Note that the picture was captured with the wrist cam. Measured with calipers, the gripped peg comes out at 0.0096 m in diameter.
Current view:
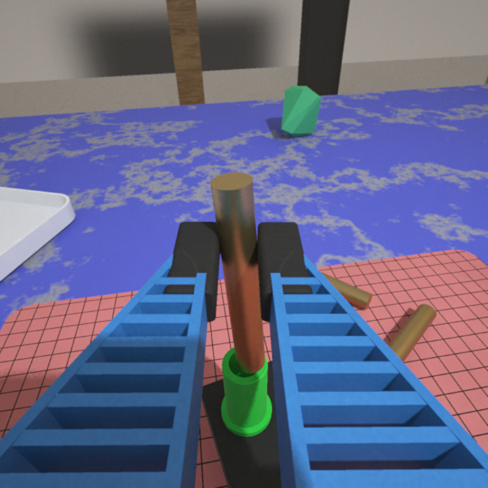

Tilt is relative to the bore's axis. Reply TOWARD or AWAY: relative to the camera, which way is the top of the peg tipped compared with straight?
AWAY
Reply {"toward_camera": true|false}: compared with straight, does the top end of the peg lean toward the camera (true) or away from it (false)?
{"toward_camera": false}
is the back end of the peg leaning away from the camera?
yes
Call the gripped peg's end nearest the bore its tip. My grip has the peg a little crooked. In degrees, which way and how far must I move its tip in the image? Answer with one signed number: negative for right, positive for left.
3°
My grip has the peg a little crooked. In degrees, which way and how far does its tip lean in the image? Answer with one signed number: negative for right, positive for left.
-3°
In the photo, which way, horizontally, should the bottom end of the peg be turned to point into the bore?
Left
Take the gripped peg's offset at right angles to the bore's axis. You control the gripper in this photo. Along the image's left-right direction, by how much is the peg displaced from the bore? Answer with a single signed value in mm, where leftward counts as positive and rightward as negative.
-2 mm
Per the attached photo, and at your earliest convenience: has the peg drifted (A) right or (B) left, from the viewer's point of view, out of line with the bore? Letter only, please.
A
